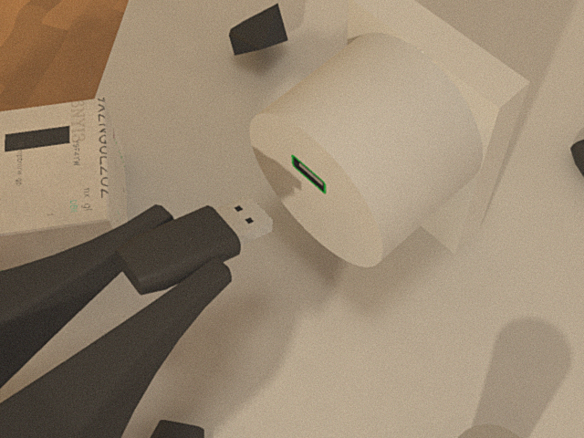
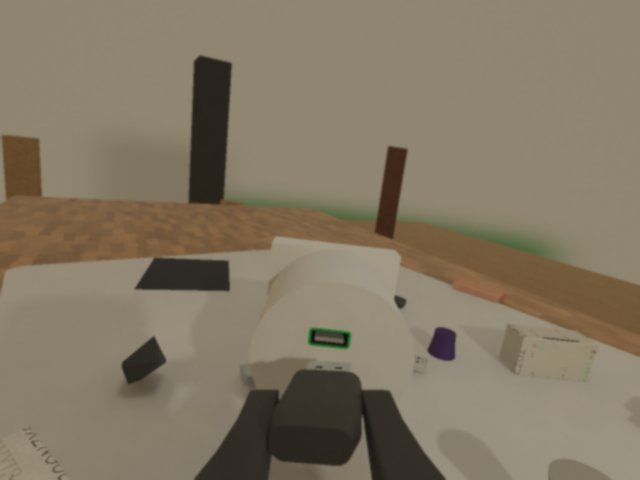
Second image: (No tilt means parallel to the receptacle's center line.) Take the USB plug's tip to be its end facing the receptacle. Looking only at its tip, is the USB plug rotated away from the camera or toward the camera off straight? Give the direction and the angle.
Away from the camera, 15°
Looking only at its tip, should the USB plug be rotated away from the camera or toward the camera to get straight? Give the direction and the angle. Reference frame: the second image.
Toward the camera, 15°
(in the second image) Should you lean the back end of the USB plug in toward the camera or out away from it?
away
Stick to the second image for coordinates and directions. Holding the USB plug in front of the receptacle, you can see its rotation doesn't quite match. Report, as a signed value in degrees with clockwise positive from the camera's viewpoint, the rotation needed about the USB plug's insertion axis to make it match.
+7 degrees
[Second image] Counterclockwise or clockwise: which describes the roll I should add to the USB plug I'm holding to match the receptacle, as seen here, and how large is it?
Clockwise, 7°.
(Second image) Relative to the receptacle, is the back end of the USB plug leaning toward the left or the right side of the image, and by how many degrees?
Toward the left side, 6 degrees
